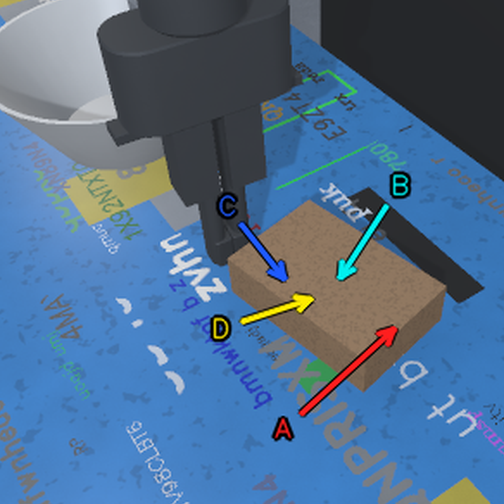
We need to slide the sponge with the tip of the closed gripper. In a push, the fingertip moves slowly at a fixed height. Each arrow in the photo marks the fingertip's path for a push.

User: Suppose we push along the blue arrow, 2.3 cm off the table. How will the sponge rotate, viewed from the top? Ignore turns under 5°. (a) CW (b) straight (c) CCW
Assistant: c
